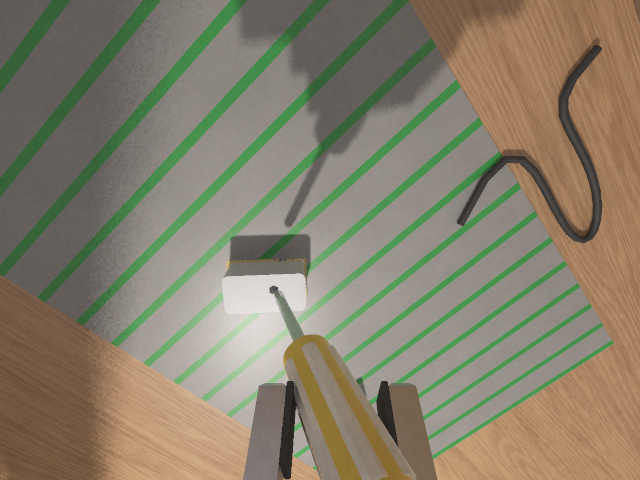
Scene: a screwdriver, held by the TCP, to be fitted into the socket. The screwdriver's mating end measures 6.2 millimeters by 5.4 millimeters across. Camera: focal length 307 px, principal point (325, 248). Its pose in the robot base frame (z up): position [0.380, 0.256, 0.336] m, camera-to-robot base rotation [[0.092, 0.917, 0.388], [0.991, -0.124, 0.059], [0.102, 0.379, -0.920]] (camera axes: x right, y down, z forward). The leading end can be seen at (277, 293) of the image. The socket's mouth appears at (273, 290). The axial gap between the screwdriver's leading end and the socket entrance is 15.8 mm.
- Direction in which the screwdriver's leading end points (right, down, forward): [-0.35, -0.31, 0.89]
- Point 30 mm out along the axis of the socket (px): (270, 312)
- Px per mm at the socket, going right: 1.5
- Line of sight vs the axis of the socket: 26°
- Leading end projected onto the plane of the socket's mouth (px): (278, 283)
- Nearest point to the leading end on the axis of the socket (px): (272, 300)
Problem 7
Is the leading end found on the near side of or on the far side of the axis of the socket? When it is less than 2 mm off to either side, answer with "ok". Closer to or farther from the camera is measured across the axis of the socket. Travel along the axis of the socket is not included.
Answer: Near side
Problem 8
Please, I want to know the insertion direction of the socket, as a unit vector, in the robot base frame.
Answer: [0.07, -0.01, -1.00]
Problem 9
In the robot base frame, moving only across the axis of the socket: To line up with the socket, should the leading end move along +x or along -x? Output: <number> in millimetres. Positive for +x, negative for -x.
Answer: 4
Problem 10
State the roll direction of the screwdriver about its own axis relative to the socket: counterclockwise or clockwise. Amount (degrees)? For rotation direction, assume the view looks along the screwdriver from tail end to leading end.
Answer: Can't tell exactly from this view: somewhere between 4° clockwise and 25° counterclockwise. I'd look again from closer, or from another side.
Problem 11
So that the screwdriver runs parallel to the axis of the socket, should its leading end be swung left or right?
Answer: Right
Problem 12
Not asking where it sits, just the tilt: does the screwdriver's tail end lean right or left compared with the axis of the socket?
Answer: Right
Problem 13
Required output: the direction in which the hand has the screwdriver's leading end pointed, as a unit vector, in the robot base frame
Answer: [0.03, -0.25, -0.97]
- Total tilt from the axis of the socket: 14°
